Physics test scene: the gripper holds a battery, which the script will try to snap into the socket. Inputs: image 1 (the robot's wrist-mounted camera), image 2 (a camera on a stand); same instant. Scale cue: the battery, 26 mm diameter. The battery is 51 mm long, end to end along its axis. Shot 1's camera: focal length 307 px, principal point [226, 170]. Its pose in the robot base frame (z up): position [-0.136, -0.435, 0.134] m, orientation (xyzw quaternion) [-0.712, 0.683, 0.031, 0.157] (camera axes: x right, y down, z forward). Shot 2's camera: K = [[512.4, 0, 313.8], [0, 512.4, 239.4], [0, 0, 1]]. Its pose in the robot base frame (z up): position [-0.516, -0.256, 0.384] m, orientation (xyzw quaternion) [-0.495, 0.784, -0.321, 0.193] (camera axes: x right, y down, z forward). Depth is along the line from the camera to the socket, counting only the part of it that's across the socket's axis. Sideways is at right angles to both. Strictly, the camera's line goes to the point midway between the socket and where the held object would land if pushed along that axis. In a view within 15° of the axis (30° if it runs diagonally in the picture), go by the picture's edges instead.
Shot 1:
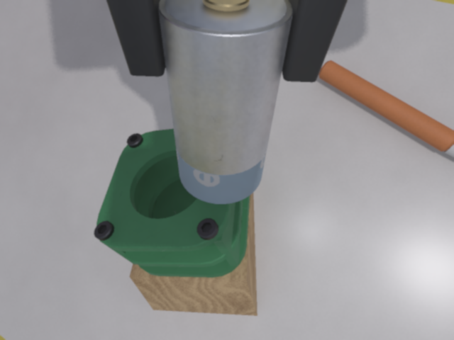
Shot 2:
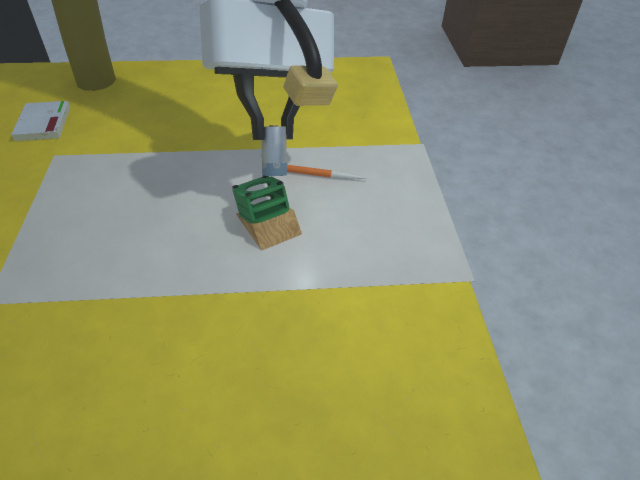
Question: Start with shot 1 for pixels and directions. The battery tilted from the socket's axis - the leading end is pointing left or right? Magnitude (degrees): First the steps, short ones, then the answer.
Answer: Leading end at [220, 170]
30 mm back along its center line: [223, 90]
If it were straight, that would be at [188, 99]
The difference has a component of 34.7 px right
At about 4.1 px/mm, that's 34.7 / 4.1 = 8.5 mm
Its rear end leans asin(8.5 / 30) = 16° that way, so its leading end points left
Answer: left, 16°
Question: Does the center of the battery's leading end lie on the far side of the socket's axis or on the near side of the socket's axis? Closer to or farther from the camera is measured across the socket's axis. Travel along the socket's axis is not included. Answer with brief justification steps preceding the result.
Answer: Shot 1: leading end at [220, 170], socket at [167, 182]
Shot 2: leading end at [274, 175], socket at [258, 185]
Let g be the gap along the axis, d the offset away from shot 1's camera, and s the offset to the right in shot 1
s ≈ 17.0 mm
In shot 1 it looks -6.9 mm out along the axis: 0.67 g + 0.74 d - 0.09 s = -6.9
In shot 2 it looks 6.5 mm out along the axis: 0.96 g + 0.18 d + 0.23 s = 6.5
Solving: g = 4.9 mm, d = -11.7 mm
Answer: near side
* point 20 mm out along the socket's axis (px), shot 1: [140, 145]
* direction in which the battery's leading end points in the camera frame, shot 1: [-0.04, 0.65, 0.76]
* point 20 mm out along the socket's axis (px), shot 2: [253, 167]
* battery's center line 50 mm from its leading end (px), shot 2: [273, 126]
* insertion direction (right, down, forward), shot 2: [0.20, 0.89, 0.41]
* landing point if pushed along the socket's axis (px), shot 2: [275, 179]
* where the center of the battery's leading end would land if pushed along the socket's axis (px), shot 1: [224, 179]
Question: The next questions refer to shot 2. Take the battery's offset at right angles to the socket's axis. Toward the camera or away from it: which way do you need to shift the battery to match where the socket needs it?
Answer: Toward
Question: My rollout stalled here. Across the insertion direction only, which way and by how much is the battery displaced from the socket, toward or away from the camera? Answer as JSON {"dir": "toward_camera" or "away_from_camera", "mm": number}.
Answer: {"dir": "away_from_camera", "mm": 6.7}
